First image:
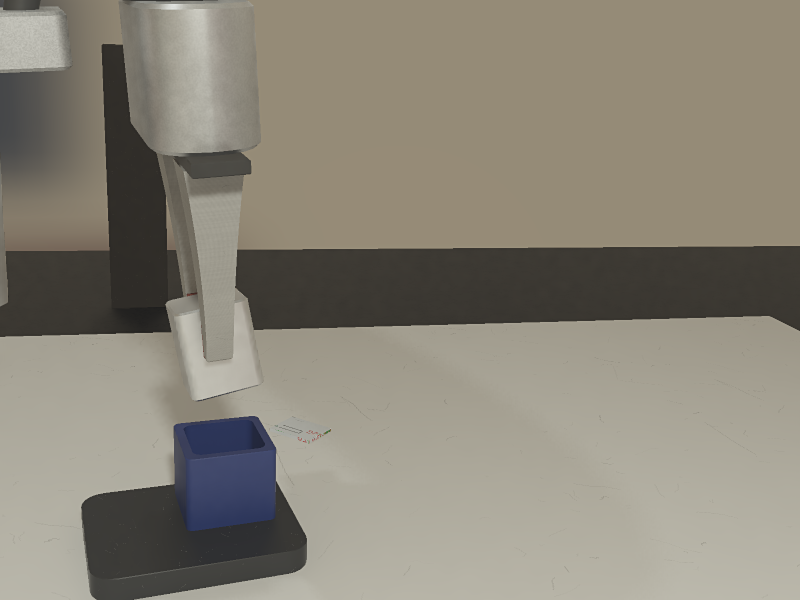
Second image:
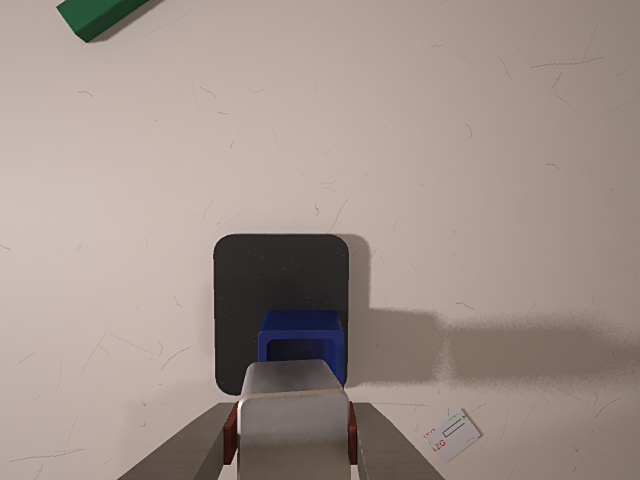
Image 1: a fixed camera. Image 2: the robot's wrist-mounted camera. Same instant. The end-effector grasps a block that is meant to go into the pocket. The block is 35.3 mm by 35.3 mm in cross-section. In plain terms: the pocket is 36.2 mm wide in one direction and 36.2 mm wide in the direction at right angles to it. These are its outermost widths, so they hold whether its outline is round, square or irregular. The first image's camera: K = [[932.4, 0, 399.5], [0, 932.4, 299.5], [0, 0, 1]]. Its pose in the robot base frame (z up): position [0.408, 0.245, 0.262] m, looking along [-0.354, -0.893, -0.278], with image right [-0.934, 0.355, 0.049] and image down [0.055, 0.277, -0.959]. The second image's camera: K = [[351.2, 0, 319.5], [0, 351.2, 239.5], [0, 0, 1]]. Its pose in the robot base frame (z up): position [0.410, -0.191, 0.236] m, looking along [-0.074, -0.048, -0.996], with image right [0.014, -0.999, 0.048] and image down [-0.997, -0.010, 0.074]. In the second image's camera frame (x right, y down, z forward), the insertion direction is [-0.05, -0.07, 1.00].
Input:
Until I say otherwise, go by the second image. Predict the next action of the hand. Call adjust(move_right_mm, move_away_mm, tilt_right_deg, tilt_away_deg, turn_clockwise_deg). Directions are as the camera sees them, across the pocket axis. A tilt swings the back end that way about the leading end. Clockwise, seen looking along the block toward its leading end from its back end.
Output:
adjust(5.7, 1.0, -5, 10, 0)
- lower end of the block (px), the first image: (223, 383)
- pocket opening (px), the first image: (223, 436)
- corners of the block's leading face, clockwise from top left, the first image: (184, 383), (249, 366), (263, 384), (195, 402)
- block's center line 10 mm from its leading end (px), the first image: (219, 364)
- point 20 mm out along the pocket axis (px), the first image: (223, 400)
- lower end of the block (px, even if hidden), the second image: (288, 402)
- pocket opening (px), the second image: (301, 372)
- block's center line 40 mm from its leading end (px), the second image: (294, 446)
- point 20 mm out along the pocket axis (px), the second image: (301, 391)
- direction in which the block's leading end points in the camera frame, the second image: [-0.14, 0.10, 0.98]
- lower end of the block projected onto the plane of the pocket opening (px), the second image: (290, 370)
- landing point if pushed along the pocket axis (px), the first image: (223, 441)
